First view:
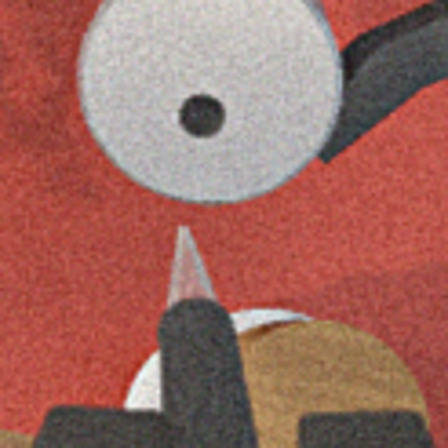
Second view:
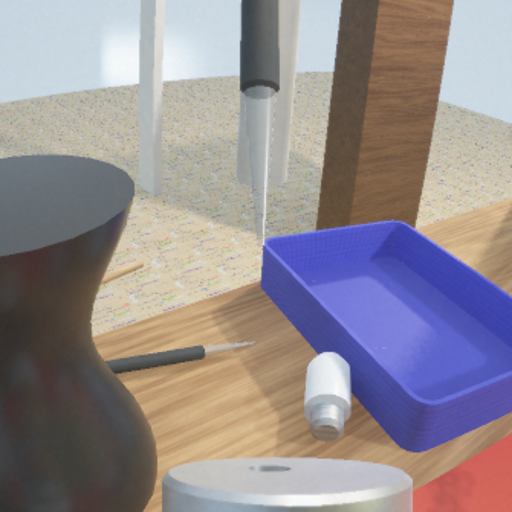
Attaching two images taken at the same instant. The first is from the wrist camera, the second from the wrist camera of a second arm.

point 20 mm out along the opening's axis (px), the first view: (197, 158)
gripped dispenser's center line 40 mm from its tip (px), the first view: (202, 378)
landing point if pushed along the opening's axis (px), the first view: (195, 140)
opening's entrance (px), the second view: (269, 468)
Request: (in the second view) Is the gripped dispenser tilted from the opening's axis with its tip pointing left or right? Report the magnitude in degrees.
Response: right, 2°
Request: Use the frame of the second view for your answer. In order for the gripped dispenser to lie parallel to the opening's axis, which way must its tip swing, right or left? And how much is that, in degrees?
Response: left, 2°
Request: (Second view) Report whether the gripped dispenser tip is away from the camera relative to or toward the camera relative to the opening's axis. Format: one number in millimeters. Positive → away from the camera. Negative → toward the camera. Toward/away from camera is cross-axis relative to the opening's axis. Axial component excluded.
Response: 3.3
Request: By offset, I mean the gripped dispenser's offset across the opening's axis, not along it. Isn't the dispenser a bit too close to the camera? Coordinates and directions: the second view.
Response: No
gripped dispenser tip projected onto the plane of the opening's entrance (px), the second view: (257, 465)
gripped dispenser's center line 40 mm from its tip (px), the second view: (259, 40)
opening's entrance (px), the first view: (202, 116)
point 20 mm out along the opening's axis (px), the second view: (270, 343)
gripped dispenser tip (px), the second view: (261, 245)
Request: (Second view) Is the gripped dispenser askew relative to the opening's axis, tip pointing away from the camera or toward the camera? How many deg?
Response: away, 4°
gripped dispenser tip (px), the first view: (183, 230)
